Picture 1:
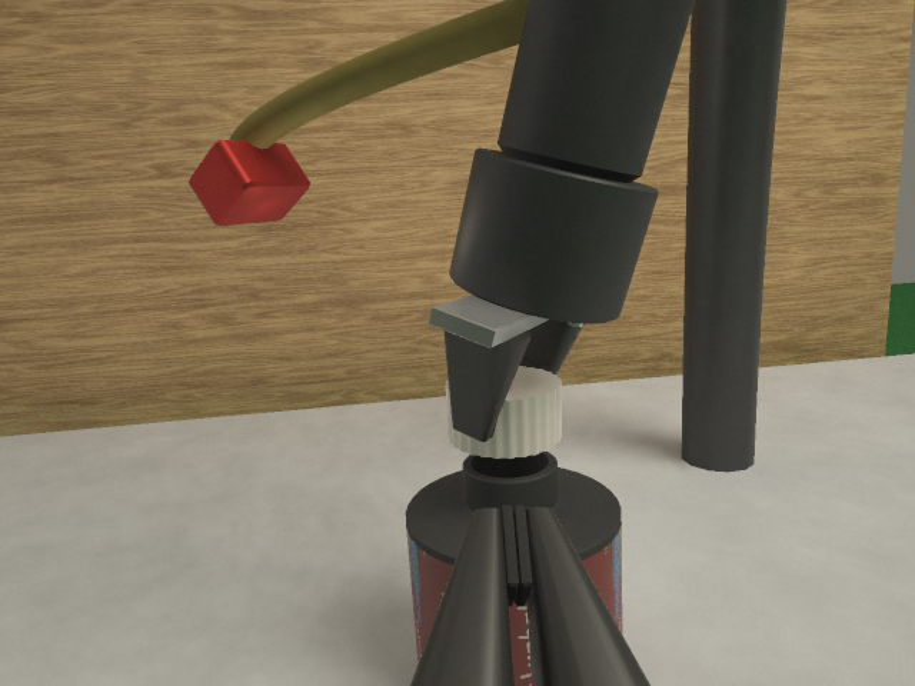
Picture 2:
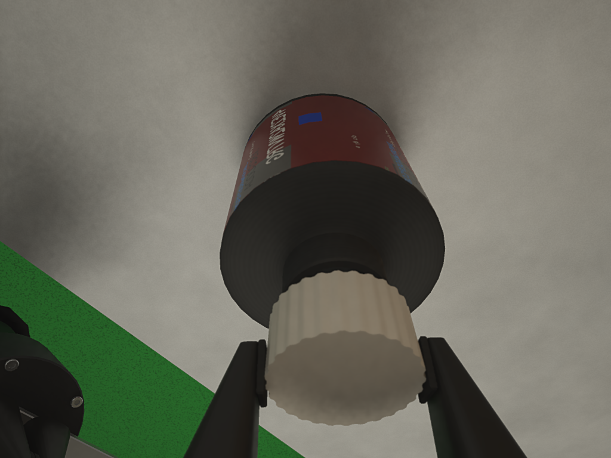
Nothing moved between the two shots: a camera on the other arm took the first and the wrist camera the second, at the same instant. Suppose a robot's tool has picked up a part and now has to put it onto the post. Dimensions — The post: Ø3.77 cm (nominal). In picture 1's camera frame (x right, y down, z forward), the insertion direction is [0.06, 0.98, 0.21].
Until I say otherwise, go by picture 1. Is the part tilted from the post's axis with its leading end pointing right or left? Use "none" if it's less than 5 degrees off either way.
none
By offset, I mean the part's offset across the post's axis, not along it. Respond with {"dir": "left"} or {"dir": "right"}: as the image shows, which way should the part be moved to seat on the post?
{"dir": "right"}
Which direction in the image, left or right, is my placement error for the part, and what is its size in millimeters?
Left, 1.5 mm
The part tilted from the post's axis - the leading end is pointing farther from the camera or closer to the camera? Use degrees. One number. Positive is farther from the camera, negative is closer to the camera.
2
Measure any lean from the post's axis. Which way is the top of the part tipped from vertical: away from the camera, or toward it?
toward
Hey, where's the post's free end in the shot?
(509, 461)
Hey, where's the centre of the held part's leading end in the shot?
(504, 434)
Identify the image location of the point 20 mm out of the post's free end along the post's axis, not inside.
(507, 413)
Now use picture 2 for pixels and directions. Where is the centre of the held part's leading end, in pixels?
(339, 322)
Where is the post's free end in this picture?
(336, 301)
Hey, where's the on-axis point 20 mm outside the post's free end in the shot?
(342, 348)
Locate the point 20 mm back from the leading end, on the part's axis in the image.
(344, 377)
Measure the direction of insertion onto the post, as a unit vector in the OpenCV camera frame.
[-0.02, -0.56, 0.83]
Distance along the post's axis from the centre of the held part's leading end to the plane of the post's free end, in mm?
11.0 mm
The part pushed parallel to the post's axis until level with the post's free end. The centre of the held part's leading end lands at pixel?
(336, 298)
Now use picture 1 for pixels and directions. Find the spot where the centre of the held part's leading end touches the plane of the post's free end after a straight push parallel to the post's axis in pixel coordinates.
(505, 460)
